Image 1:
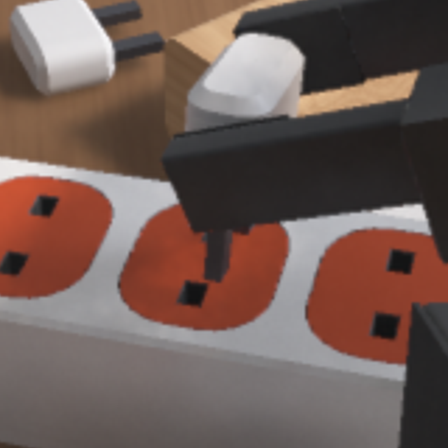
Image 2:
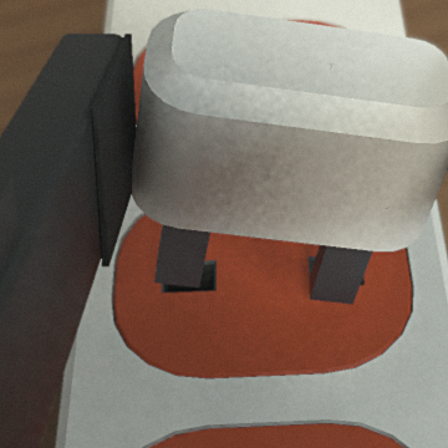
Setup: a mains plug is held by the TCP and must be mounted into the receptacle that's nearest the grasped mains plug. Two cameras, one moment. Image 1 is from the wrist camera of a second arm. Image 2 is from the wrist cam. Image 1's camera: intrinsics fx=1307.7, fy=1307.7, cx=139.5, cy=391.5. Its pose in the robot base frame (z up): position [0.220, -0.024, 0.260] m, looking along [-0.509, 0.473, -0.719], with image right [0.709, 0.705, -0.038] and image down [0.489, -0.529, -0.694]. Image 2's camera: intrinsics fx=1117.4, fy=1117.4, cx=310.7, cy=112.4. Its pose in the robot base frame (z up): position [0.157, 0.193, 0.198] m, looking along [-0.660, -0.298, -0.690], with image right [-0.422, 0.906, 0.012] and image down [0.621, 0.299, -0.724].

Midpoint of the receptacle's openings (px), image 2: (262, 273)
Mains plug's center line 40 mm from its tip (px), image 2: (307, 84)
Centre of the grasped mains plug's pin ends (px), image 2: (254, 284)
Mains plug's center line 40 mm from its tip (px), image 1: (247, 83)
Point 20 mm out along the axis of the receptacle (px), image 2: (260, 182)
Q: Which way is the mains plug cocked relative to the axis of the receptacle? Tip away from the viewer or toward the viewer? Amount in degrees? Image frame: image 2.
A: Away, 2°
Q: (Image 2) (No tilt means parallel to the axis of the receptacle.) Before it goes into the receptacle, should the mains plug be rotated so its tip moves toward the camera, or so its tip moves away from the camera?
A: It should be rotated so its tip moves toward the camera.
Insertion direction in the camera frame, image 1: [0.04, 0.69, 0.72]
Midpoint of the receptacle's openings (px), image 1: (205, 262)
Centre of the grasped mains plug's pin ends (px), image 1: (230, 251)
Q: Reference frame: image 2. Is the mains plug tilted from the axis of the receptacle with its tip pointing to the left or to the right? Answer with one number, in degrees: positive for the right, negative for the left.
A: -10
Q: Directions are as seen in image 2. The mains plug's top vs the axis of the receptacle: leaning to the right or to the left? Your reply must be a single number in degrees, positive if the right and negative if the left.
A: +10
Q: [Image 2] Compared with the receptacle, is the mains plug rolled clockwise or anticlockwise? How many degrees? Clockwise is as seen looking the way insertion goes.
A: Clockwise, 3°
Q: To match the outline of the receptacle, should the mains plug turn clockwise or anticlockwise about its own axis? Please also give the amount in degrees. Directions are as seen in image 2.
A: Anticlockwise, 3°
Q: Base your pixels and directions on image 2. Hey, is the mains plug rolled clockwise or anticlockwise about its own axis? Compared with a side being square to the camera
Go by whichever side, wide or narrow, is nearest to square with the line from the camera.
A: Anticlockwise
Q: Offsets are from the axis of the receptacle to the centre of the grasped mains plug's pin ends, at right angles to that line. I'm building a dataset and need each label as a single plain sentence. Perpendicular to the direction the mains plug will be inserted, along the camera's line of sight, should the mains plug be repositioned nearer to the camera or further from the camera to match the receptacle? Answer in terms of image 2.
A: It should be repositioned further from the camera.
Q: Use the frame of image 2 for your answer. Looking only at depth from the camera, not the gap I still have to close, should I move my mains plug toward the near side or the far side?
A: Toward the far side.
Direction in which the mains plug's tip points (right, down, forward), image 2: [-0.19, 0.69, 0.70]
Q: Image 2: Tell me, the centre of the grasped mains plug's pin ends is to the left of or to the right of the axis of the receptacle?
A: Left
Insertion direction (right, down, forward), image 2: [-0.01, 0.72, 0.69]
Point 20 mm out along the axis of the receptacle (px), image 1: (204, 192)
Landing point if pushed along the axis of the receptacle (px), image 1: (229, 270)
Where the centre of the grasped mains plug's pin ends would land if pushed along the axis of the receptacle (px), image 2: (255, 307)
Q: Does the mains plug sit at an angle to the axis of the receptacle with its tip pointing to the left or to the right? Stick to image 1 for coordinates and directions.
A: Left
